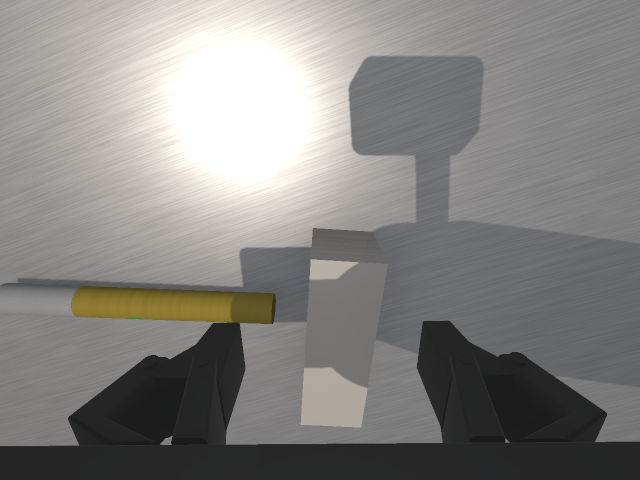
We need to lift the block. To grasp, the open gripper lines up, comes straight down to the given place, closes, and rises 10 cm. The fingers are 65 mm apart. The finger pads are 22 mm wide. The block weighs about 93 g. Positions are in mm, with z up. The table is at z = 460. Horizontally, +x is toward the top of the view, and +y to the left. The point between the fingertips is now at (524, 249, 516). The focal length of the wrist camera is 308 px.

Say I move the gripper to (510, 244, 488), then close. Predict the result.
It's held firmly, and lifts cleanly.

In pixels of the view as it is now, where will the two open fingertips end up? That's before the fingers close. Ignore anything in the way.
(271, 331) and (410, 330)

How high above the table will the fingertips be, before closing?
28 mm
